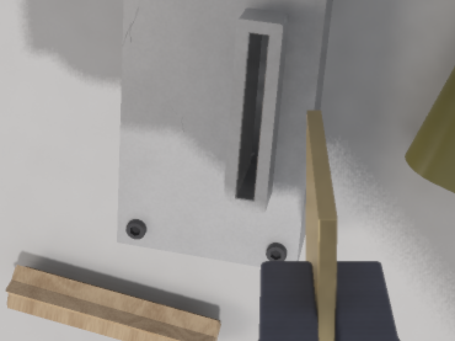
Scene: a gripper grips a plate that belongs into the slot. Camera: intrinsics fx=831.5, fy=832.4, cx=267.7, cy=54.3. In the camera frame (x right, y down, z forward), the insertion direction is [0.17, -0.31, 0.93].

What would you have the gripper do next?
Swing the plate's tail end 9° left and 3° away from the camera, pivoting on its leading end. Turn it 5° clockwise, as seen from its tail end. Move the plate 19.1 mm left and 7.9 mm towards the camera. Then push it straight in.
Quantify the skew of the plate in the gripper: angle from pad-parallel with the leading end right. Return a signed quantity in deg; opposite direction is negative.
0
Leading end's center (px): x=312, y=193
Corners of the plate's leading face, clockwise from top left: x=306, y=109, x=321, y=109, x=318, y=272, x=305, y=272
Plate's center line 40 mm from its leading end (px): x=323, y=297
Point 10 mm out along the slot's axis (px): x=243, y=137
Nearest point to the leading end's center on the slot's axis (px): x=244, y=135
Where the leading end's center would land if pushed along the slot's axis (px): x=317, y=176
